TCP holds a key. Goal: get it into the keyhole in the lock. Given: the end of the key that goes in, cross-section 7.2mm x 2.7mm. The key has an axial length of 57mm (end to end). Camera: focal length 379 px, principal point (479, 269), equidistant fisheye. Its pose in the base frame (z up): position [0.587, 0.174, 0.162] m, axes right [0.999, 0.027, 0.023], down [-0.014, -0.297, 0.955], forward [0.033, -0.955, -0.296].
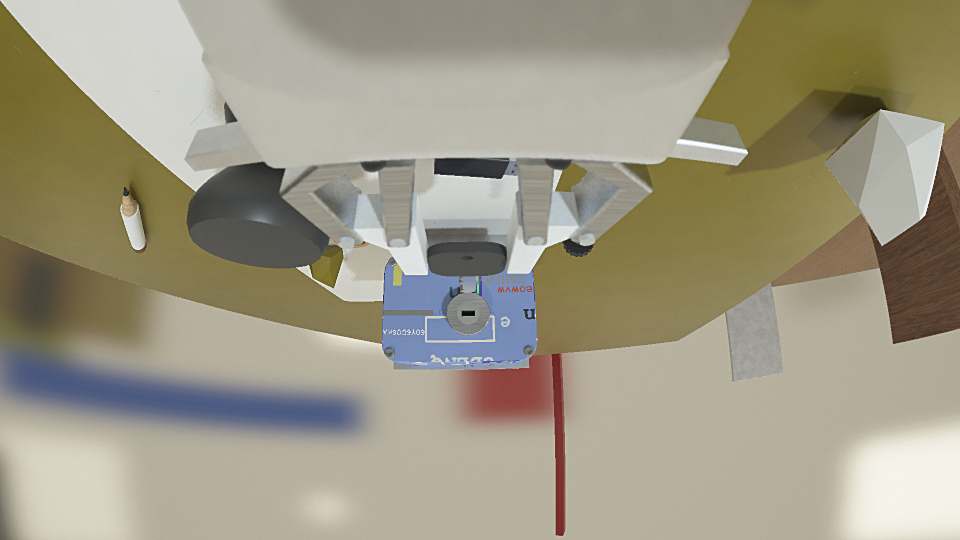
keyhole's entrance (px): (468, 313)
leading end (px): (467, 290)
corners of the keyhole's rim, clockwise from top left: (461, 310), (475, 310), (475, 316), (461, 316)
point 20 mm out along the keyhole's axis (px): (468, 306)
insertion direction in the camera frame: [-0.03, 0.30, 0.95]
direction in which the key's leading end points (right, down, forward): [-0.02, 0.30, 0.95]
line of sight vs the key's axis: 14 deg
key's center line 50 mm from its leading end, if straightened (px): (467, 254)
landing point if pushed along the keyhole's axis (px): (468, 308)
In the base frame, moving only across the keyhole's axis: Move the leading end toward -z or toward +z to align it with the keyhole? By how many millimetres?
+z, 3.0 mm
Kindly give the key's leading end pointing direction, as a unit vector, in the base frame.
[0.00, -1.00, 0.00]
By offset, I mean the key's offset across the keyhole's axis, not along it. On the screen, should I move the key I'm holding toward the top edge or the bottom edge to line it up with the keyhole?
bottom
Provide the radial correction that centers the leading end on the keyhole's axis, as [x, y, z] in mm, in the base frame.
[0.1, 0.0, 3.0]
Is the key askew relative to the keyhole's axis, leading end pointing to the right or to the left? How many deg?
0 deg
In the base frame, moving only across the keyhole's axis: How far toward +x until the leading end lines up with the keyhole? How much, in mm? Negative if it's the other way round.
+0.1
